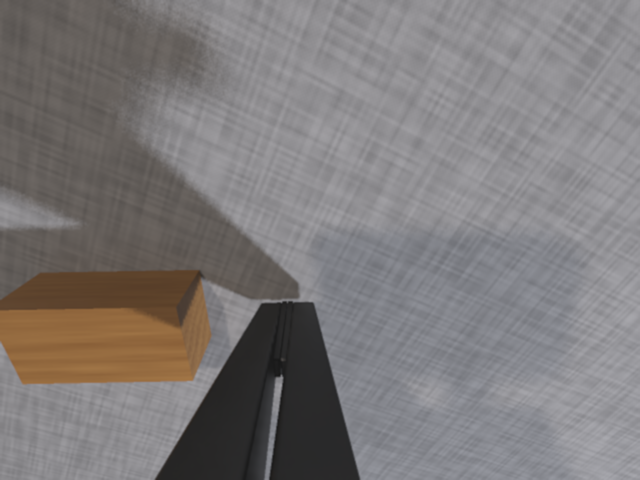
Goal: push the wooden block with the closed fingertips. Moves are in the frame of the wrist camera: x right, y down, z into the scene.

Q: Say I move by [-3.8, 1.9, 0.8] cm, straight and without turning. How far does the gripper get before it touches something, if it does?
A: About 2.0 cm
